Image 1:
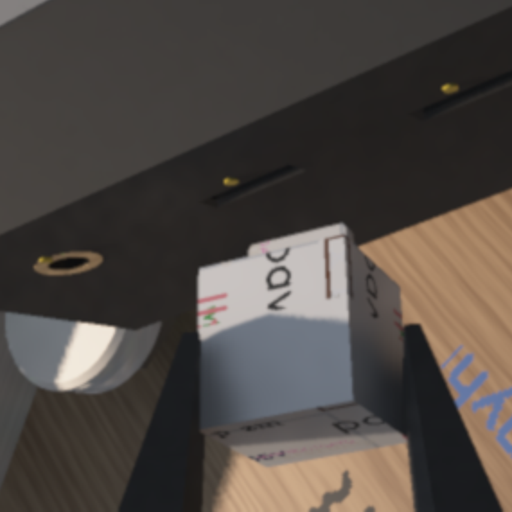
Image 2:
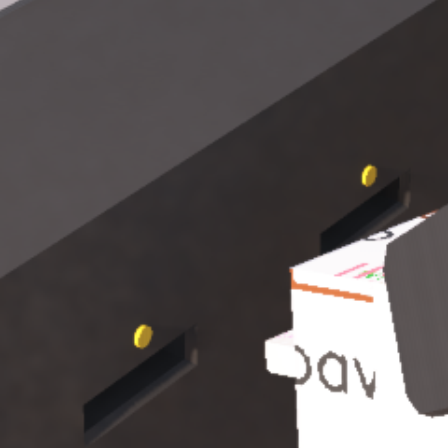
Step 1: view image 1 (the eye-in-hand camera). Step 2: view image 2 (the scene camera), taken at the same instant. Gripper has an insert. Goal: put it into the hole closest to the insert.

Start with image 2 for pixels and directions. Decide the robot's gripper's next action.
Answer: Swing the insert's rear end 8° down in the image and 9° farther from the camera, pivoting on its leading end. Turn it 10° counterclockwise, as seen from its rear end. Shift the insert 9.7 mm down in the image and 4.5 mm closer to the camera. Then slide it straight in.

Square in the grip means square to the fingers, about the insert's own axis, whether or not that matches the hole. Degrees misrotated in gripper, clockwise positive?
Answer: -25°
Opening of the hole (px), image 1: [251, 186]
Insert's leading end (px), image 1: [300, 237]
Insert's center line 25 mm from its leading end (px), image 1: [306, 417]
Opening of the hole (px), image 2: [142, 384]
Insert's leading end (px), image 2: [315, 333]
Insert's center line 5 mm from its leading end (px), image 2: [361, 342]
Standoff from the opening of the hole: 11.9 mm
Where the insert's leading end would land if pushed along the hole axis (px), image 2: [205, 292]
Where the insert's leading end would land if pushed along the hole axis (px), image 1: [285, 157]

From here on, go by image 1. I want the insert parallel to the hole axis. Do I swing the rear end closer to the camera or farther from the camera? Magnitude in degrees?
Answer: Farther, 8°

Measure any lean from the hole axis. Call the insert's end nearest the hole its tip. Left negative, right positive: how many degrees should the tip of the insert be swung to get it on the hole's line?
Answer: -8°

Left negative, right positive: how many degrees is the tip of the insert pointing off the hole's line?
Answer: 8°
